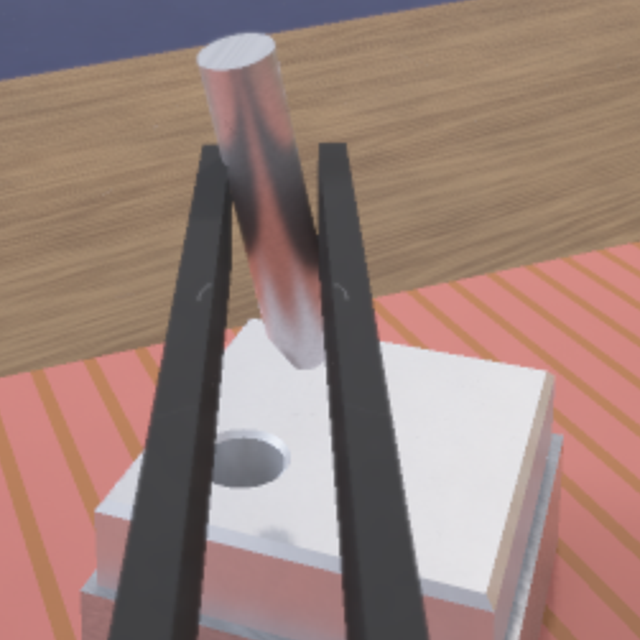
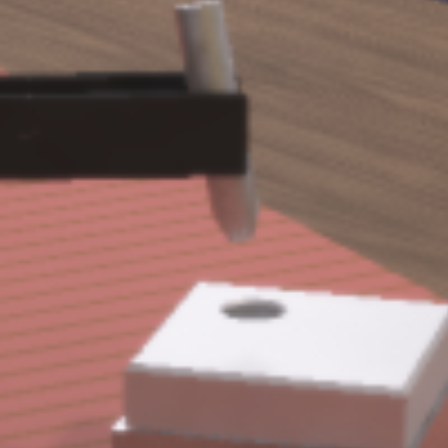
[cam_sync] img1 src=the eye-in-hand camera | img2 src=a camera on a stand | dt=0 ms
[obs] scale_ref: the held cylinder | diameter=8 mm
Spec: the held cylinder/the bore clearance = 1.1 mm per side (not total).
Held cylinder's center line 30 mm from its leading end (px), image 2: (207, 59)
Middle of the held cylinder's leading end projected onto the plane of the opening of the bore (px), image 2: (241, 324)
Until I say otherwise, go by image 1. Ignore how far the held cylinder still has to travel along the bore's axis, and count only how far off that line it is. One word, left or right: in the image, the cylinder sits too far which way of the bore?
right
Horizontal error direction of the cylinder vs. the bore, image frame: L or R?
R
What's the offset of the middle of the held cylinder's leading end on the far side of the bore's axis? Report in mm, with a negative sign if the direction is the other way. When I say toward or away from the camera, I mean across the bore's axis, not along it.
-3.0
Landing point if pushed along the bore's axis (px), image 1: (307, 472)
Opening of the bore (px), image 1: (242, 457)
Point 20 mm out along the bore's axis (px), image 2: (254, 194)
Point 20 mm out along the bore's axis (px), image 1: (240, 301)
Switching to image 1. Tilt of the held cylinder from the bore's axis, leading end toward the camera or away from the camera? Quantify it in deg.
Away, 10°
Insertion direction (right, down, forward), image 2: [-0.04, 0.93, 0.35]
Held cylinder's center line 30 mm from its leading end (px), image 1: (253, 128)
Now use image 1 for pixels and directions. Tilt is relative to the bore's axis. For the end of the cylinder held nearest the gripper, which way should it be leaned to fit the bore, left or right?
right
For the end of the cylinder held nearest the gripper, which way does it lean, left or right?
left
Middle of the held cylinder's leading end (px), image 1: (308, 357)
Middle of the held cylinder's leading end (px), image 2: (241, 240)
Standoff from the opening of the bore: 14.6 mm
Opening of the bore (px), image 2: (253, 309)
